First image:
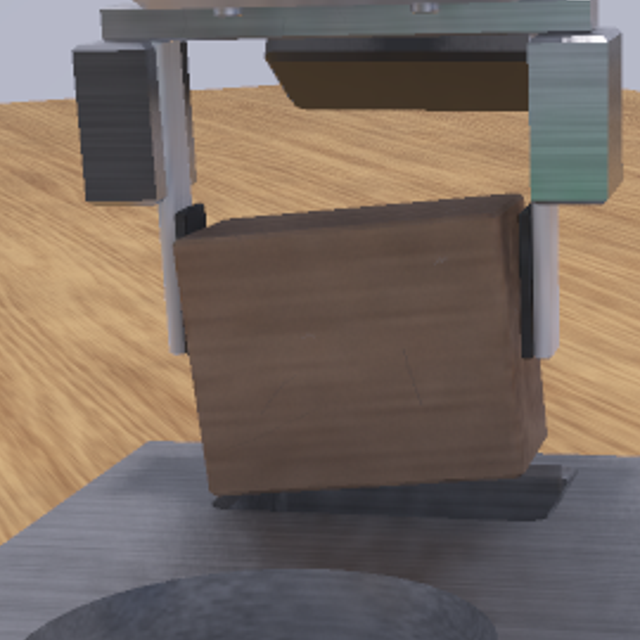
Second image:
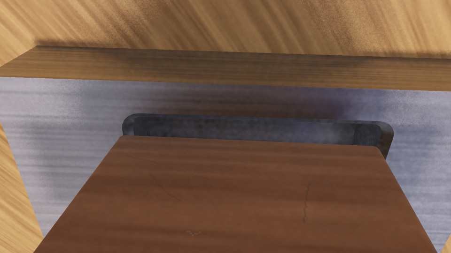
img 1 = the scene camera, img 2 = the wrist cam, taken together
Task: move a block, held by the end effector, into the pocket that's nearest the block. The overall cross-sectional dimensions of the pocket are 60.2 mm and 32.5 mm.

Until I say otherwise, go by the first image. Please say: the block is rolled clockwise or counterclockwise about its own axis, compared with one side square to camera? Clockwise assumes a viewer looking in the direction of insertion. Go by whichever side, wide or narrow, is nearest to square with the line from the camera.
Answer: clockwise
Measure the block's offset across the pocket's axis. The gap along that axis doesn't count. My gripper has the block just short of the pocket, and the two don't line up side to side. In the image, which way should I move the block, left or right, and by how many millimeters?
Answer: Right, 2.9 mm
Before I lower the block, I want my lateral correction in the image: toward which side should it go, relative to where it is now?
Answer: The right.
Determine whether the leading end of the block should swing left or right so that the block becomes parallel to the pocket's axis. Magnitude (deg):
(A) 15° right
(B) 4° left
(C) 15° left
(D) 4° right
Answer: B
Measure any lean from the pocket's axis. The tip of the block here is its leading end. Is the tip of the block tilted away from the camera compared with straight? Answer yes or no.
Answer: no
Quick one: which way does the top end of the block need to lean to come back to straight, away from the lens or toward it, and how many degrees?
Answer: Toward the lens, 3°
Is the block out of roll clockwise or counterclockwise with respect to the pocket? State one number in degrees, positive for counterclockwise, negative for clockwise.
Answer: 2
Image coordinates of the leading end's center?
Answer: [382, 466]
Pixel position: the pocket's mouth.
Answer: [398, 486]
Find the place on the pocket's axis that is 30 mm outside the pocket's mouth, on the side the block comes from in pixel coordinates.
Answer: [391, 330]
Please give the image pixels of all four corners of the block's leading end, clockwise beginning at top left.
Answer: [212, 496], [258, 456], [545, 438], [520, 478]
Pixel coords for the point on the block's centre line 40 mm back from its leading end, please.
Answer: [355, 254]
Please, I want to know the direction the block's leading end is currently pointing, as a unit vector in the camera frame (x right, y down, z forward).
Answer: [0.11, 0.95, 0.28]
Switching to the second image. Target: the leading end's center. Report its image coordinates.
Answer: [243, 192]
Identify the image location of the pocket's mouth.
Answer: [253, 178]
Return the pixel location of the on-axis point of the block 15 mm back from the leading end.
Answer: [239, 240]
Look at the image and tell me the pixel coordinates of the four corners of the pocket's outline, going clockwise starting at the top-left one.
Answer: [129, 120], [387, 128], [355, 226], [143, 219]
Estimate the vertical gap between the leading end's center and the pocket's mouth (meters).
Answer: 0.0042 m
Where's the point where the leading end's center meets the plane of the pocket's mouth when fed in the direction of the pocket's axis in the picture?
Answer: [243, 181]
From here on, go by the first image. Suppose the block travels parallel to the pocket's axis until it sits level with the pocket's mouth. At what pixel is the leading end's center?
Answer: [383, 487]
